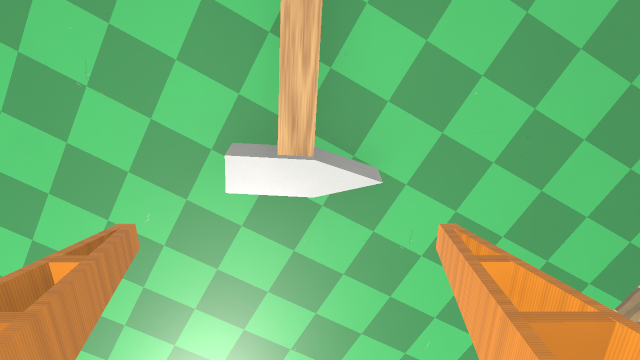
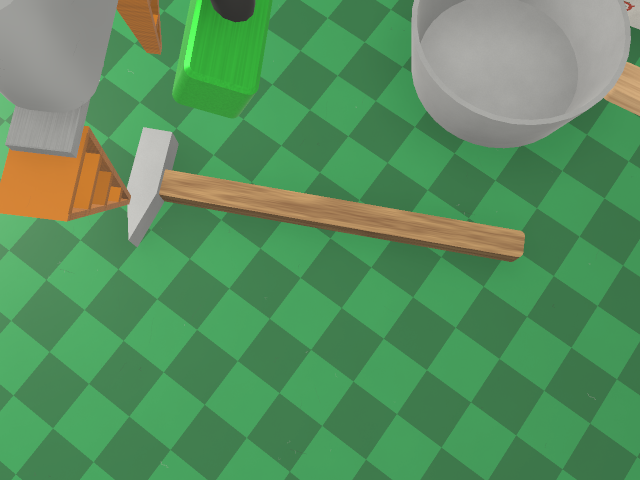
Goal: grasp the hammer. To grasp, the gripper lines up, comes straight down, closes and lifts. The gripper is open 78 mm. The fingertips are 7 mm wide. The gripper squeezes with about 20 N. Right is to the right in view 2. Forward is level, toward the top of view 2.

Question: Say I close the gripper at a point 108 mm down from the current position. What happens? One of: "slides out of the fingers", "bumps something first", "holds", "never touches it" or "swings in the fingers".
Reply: holds
